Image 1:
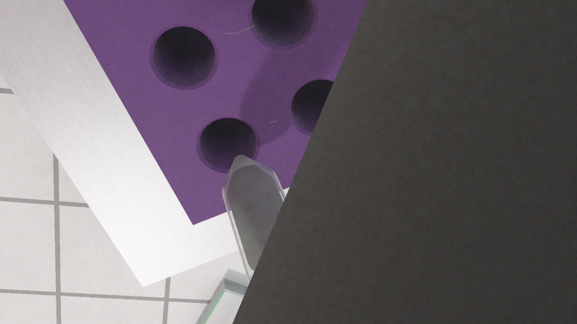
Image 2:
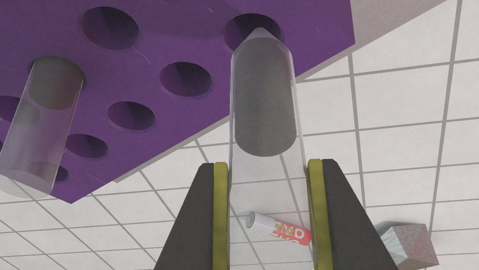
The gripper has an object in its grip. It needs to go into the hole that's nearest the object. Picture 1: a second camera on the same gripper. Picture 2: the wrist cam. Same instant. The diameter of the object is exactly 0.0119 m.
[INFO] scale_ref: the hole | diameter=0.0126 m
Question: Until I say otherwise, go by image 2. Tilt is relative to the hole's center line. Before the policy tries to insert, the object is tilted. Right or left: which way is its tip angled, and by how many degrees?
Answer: Left, 2 degrees

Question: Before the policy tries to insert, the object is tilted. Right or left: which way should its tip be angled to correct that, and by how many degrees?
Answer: Right, 2 degrees

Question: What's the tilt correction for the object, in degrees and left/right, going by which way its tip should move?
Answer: 2° right

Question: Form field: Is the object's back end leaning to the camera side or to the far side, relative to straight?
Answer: The back end leans 11° to the camera side.

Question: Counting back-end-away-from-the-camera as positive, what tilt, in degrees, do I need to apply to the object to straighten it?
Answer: 11 degrees

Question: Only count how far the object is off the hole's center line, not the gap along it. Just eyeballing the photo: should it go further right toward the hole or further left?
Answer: It should go further left.

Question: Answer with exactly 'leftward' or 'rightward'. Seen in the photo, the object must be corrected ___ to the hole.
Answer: leftward

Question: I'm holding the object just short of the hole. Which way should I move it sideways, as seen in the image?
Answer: Left.

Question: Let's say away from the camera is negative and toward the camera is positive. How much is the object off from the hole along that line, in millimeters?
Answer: +3.3 mm

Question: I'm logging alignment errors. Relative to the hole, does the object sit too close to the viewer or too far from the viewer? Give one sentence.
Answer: It sits too close to the viewer.
